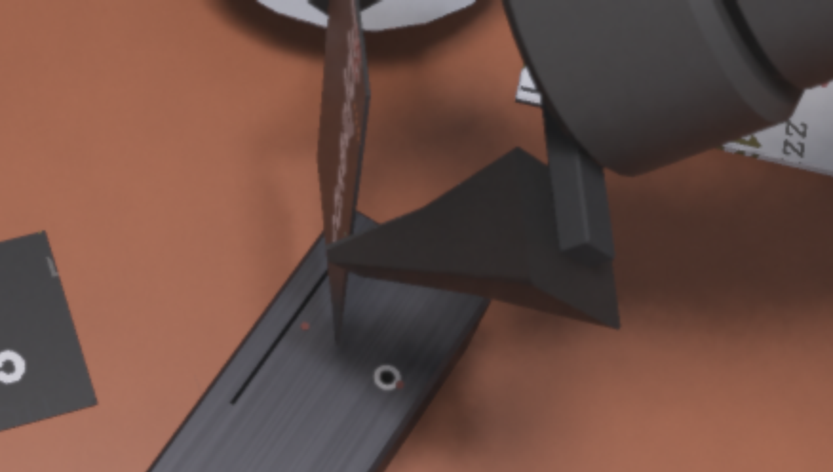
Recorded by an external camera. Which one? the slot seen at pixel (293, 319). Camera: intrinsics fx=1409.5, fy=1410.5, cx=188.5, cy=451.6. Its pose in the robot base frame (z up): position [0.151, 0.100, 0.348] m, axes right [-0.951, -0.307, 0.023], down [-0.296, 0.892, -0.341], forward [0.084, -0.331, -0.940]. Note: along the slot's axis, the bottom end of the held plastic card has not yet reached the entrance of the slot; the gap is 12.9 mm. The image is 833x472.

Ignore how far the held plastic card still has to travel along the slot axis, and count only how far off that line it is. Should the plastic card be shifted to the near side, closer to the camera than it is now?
Yes
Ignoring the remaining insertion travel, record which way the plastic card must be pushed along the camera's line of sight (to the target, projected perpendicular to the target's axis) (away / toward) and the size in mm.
Toward, 13.9 mm
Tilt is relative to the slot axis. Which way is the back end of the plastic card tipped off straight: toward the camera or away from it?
The back end is tipped away from the camera.
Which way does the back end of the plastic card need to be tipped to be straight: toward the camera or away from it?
The back end needs to be tipped toward the camera.
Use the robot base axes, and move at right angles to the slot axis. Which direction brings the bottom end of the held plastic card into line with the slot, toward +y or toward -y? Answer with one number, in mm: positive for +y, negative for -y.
14.2
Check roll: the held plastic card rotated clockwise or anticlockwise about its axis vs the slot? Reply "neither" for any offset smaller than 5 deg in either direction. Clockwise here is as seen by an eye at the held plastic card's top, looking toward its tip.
anticlockwise
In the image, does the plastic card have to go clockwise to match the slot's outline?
Yes.
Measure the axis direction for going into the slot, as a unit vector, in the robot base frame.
[0.00, 0.00, -1.00]
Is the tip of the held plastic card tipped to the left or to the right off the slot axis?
right
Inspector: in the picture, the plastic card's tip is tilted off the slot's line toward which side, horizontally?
Right
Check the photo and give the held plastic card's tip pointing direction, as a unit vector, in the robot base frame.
[-0.09, 0.09, -0.99]
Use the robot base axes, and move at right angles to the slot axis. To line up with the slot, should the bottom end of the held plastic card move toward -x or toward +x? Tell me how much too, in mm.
+x, 3.2 mm
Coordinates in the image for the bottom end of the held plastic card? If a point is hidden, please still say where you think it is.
[327, 249]
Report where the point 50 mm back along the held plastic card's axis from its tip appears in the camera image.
[341, 109]
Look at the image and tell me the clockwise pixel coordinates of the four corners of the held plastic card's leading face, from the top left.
[317, 163], [320, 163], [339, 340], [335, 341]
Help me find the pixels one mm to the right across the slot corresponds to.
4.1
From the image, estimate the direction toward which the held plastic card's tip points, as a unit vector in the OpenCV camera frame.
[0.03, 0.45, 0.89]
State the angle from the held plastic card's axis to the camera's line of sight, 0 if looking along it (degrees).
35 deg
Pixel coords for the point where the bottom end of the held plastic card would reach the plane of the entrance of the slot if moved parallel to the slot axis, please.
[321, 273]
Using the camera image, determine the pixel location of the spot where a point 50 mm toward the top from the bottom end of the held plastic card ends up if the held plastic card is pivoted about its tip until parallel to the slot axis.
[355, 133]
